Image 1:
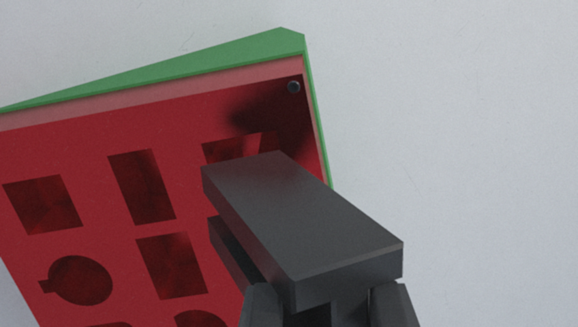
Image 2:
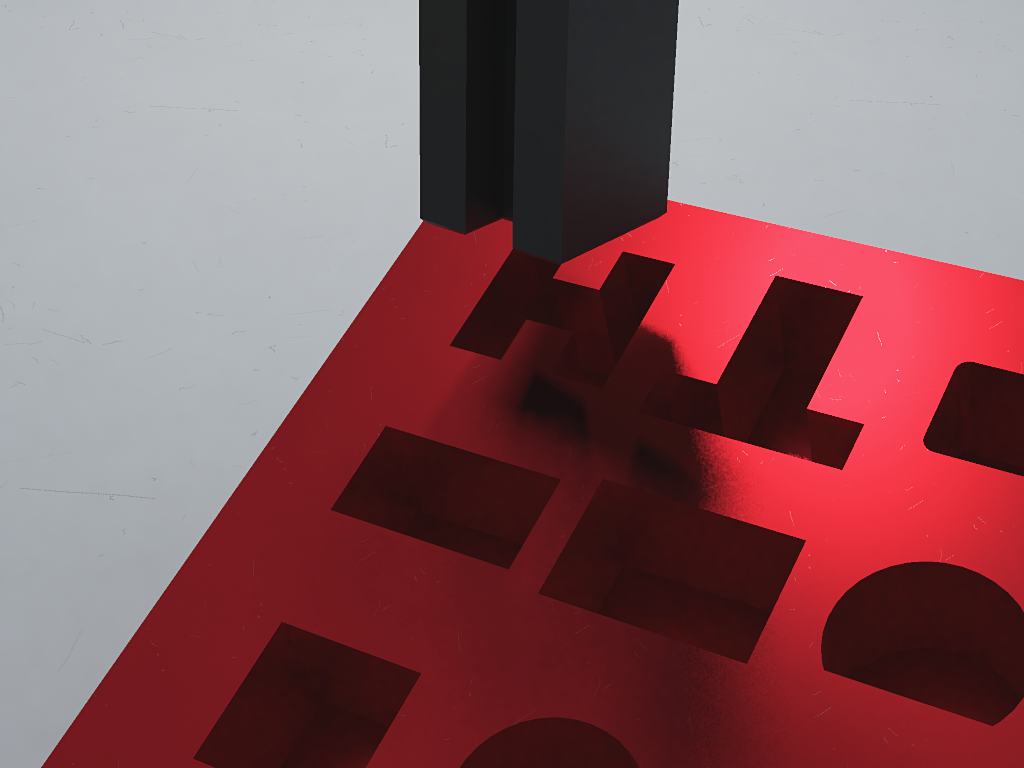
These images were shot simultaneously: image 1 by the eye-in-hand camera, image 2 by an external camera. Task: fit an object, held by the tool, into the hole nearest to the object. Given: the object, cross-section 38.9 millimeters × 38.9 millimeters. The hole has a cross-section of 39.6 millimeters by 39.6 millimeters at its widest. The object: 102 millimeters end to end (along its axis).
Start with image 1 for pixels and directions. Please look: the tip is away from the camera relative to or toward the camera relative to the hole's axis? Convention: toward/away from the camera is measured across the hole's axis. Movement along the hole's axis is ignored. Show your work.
Image 1: tip at [243, 194], hole at [247, 170]
Image 2: tip at [544, 220], hole at [562, 304]
Let g be the gap along the axis, d the offset away from image 1's camera, and s the offset to the right in image 1
s ≈ 0.8 mm
In image 1 it looks 11.8 mm out along the axis: 0.47 g + 0.88 d = 11.8
In image 2 it looks 19.1 mm out along the axis: 0.69 g - 0.63 d + 0.36 s = 19.1
Solving: g = 26.6 mm, d = -0.8 mm
Answer: Toward

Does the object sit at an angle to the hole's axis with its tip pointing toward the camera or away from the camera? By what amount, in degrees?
Away, 12°

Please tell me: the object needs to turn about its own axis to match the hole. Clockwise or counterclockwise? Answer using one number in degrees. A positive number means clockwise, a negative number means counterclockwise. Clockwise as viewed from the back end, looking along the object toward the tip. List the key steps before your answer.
Across its tip, its midline runs from [206, 203] to [278, 186]
Matched to the hole, that would run from [208, 208] to [277, 181]
So it's rolled about 9° clockwise
Answer: -9

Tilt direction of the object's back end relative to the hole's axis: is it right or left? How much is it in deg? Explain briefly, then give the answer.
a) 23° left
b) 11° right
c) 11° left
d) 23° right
Tip at [243, 194]
50 mm back along its center line: [285, 240]
If it were straight, that would be at [230, 259]
The difference has a component of 49.7 px right
At about 2.54 px/mm, that's 49.7 / 2.54 = 19.6 mm
Its back end leans asin(19.6 / 50) = 23° that way, so its tip points left
Answer: d

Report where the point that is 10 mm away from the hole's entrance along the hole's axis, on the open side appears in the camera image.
[245, 179]

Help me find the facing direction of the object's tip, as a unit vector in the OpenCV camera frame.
[-0.40, -0.31, 0.86]

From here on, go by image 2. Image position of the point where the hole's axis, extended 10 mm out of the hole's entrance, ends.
[555, 275]

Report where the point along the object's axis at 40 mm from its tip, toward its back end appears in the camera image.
[548, 43]

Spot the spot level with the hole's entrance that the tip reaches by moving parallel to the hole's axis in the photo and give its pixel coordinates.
[563, 300]

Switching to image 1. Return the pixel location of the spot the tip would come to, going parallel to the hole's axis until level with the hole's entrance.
[248, 169]
